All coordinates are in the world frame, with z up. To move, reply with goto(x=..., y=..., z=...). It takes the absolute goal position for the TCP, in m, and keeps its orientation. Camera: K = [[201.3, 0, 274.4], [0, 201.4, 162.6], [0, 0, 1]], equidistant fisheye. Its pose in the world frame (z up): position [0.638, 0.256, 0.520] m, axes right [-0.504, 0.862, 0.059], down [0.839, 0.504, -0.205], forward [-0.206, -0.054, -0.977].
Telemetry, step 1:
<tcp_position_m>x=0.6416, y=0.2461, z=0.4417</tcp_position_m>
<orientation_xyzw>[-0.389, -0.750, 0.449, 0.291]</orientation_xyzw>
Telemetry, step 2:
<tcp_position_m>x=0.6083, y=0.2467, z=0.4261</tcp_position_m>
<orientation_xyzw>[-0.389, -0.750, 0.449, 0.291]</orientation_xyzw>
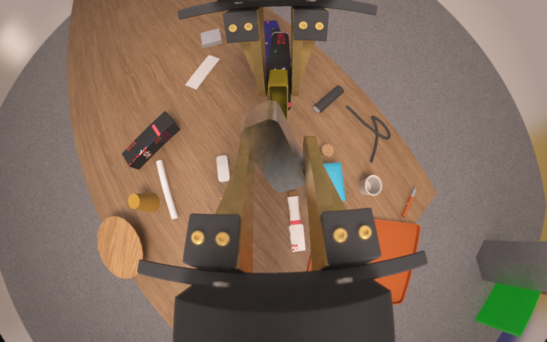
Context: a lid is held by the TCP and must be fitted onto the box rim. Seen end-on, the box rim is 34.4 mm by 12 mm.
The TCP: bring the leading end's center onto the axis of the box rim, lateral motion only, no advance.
goto(x=0.6100, y=0.2487, z=0.4209)
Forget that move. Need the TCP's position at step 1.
x=0.6416, y=0.2461, z=0.4417
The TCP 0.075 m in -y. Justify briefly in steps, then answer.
Now at x=0.6083, y=0.2467, z=0.4261
Move by x=0.0000, y=-0.0750, z=0.0000
x: 0.6083 + 0.0000 = 0.6083
y: 0.2467 - 0.0750 = 0.1717
z: 0.4261 + 0.0000 = 0.4261
=> goto(x=0.6083, y=0.1717, z=0.4261)
